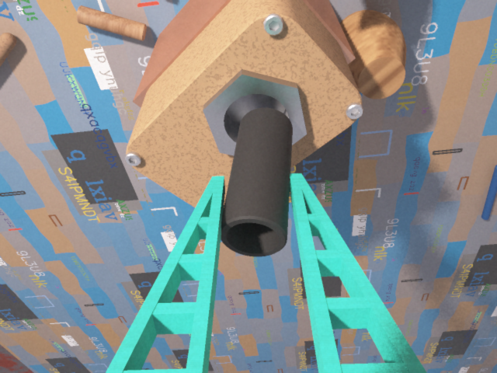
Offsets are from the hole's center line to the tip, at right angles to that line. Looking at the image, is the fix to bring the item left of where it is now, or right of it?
The fix is to bring it left.

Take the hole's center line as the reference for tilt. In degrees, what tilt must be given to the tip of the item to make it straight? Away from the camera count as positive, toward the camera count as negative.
+4°

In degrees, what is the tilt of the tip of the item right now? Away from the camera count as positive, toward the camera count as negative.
-4°

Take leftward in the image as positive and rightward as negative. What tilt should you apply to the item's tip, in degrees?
7°

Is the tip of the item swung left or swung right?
It's swung right.

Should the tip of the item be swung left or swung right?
It should be swung left.

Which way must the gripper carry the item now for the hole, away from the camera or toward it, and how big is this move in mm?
Toward the camera, 2 mm.

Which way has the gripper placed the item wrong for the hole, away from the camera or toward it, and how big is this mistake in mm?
Away from the camera, 2 mm.
